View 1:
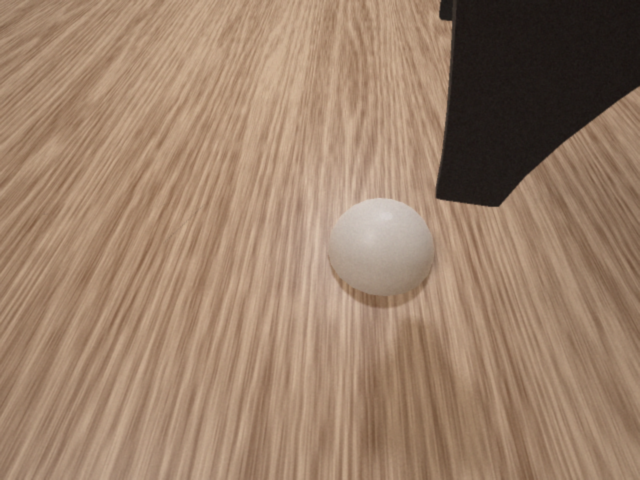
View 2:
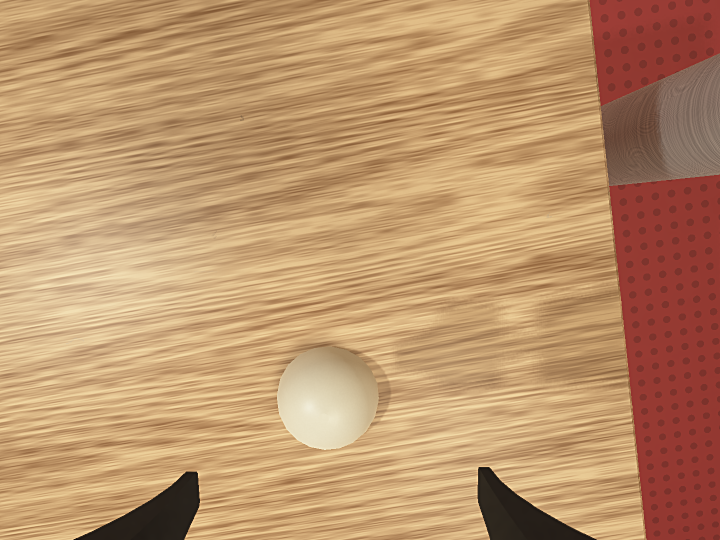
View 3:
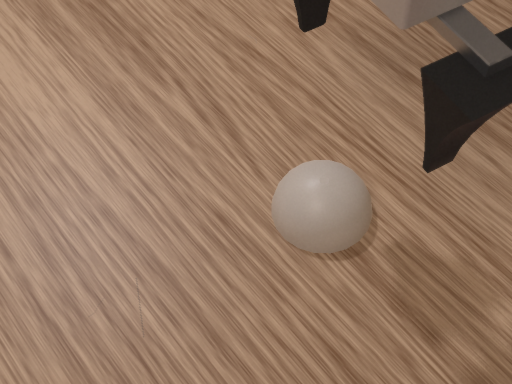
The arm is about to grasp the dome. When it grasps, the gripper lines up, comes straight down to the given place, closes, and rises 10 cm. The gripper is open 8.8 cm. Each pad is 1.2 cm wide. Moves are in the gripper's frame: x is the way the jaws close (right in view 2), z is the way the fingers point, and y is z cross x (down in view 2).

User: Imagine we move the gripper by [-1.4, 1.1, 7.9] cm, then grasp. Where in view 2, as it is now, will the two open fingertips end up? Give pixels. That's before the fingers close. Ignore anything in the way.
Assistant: [229, 410] and [408, 407]

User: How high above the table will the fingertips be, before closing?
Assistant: 1.7 cm

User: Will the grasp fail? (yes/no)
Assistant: yes

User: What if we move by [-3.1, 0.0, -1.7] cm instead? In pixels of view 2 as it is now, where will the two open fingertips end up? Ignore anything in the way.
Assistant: [65, 526] and [381, 522]

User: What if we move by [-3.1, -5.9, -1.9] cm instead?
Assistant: [36, 323] and [376, 316]

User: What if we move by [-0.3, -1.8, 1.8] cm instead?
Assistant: [205, 409] and [457, 404]
